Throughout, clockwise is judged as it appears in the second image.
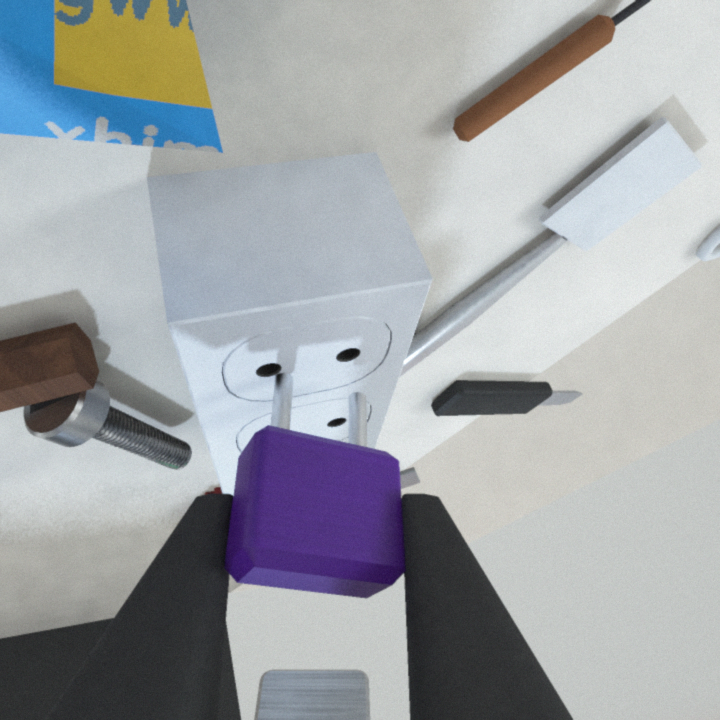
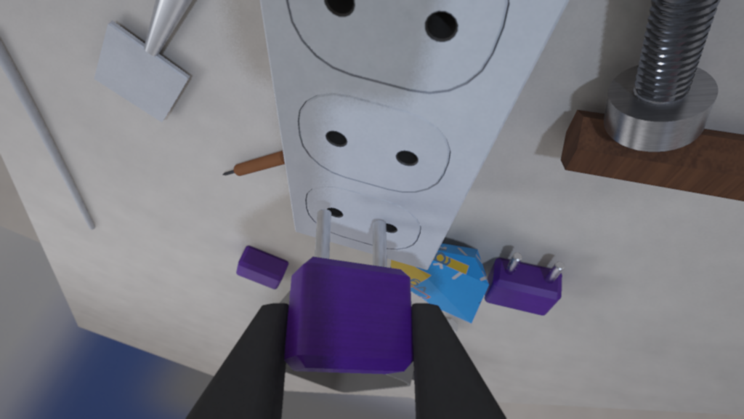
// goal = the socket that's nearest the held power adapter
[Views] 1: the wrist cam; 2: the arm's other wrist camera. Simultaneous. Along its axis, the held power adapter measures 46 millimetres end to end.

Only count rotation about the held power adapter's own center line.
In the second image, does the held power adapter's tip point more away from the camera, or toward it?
away

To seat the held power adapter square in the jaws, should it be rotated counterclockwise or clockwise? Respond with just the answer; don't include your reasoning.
counterclockwise
